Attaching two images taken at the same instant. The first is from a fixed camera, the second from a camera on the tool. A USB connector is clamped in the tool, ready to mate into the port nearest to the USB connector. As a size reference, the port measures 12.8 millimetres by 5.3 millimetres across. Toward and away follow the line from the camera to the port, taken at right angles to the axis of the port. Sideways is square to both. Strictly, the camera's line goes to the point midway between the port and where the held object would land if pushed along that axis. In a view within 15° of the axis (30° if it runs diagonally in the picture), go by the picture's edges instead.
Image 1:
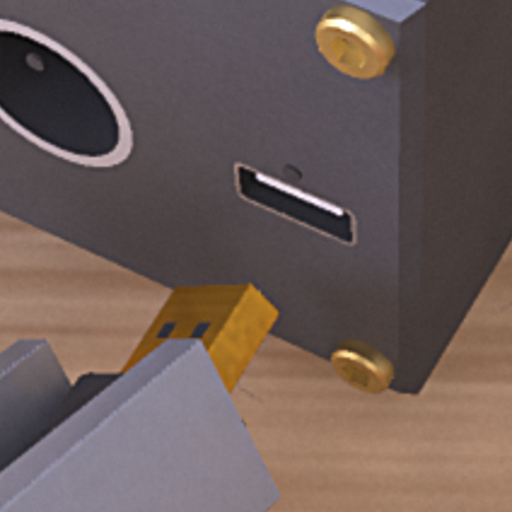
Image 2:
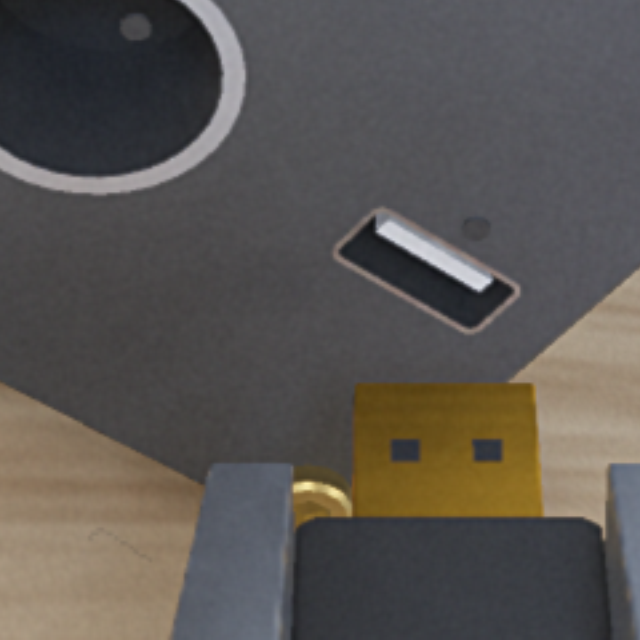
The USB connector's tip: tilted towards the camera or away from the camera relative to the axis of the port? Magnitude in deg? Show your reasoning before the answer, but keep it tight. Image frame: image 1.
If it were straight, the USB connector would be seen about 64° from end-on
It's seen about 67° from end-on
Its tail end leans 67 - 64 = 3° away from the camera, so its tip points towards the camera
=> 3° towards
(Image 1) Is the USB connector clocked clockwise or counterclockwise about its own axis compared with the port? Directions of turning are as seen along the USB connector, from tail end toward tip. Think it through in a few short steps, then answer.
Across its tip, its midline runs from (213, 283) to (242, 313)
Matched to the port, that would run from (225, 286) to (229, 310)
So it's rolled about 39° counterclockwise
=> counterclockwise
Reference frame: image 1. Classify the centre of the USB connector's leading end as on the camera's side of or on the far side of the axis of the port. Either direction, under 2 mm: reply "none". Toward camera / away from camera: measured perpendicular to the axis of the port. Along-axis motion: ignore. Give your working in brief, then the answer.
Image 1: tip at (227, 298), port at (295, 204)
Image 2: tip at (444, 403), port at (427, 271)
Let g be the gap along the axis, d the offset away from image 1's camera, and s the offset to the right in image 1
s ≈ -0.3 mm
In image 1 it looks 11.1 mm out along the axis: 0.87 g + 0.49 d = 11.1
In image 2 it looks 0.6 mm across the axis (right is positive): -0.89 d + 0.46 s = 0.6
Solving: g = 13.2 mm, d = -0.8 mm
=> none
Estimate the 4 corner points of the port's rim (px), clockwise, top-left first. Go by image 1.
(237, 164), (351, 213), (352, 244), (241, 195)
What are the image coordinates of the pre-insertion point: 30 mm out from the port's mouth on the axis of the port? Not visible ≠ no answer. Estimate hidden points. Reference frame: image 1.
(136, 439)
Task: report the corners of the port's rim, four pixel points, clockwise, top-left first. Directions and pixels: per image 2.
(334, 253), (380, 209), (518, 289), (471, 331)
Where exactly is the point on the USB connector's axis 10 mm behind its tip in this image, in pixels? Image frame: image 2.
(447, 528)
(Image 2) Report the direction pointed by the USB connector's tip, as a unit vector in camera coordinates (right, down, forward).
[0.00, -0.60, 0.80]
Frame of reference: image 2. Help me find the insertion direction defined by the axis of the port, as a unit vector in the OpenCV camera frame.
[-0.03, -0.56, 0.83]
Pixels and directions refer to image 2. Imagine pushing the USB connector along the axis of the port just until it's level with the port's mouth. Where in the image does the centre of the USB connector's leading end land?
(435, 263)
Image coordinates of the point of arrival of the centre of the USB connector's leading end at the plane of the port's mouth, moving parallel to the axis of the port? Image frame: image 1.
(295, 198)
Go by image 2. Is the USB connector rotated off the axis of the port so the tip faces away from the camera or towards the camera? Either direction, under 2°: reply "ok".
towards
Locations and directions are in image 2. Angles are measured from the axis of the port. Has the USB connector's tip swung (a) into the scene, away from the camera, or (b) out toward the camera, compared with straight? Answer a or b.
b
